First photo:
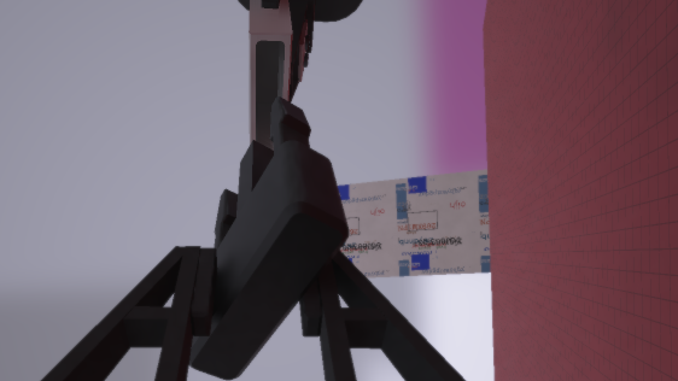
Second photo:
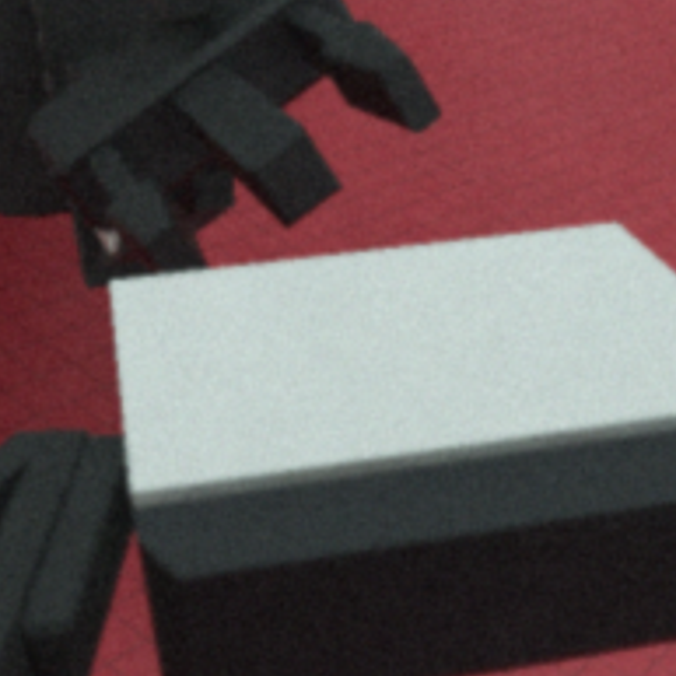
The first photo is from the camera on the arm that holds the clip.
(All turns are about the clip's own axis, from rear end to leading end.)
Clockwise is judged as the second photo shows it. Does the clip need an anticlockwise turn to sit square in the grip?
no
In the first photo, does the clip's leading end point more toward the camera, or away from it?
away
